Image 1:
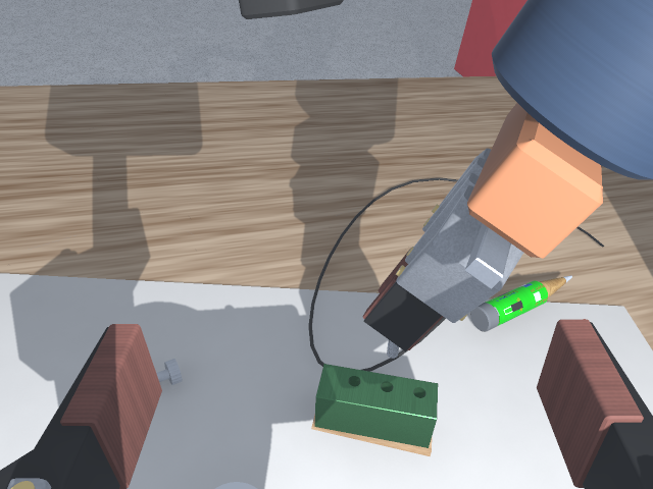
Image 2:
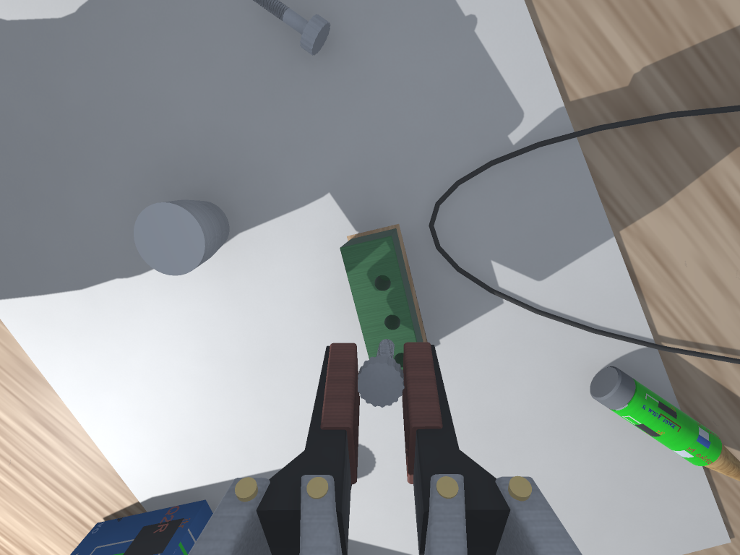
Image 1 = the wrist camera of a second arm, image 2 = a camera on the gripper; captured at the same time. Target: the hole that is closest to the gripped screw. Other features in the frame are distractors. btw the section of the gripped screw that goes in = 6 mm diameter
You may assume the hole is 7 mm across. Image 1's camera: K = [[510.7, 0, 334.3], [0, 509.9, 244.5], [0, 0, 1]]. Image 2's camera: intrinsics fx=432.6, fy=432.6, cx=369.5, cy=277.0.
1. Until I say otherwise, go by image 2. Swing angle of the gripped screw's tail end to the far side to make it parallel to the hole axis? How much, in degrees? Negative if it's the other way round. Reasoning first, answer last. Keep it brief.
Tip at (386, 346)
30 mm back along its center line: (381, 379)
If it were straight, that would be at (378, 382)
The difference has a component of 3.5 px to the near side
At about 2.98 px/mm, that's 3.5 / 2.98 = 1.2 mm
Its tail end leans asin(1.2 / 30) = 2° that way, so its tip points to the far side
Final answer: 2
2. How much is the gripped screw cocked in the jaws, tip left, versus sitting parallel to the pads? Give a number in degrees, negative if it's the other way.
-4
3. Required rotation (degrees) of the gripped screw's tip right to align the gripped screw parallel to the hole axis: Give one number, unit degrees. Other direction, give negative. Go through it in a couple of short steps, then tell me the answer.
Tip at (386, 346)
30 mm back along its center line: (381, 379)
If it were straight, that would be at (378, 382)
The difference has a component of 2.1 px right
At about 3.26 px/mm, that's 2.1 / 3.26 = 0.6 mm
Its tail end leans asin(0.6 / 30) = 1° that way, so its tip points left
Final answer: 1
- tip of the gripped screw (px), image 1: (392, 353)
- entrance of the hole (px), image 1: (386, 386)
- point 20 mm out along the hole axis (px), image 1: (390, 364)
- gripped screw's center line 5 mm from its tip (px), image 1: (393, 347)
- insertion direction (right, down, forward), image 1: [-0.04, 0.78, 0.63]
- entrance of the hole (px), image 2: (392, 322)
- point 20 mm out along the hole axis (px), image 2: (388, 338)
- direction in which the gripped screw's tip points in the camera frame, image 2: [0.10, -0.19, 0.98]
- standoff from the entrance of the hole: 28.3 mm
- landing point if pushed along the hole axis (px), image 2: (392, 322)
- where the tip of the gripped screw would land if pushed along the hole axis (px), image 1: (386, 386)
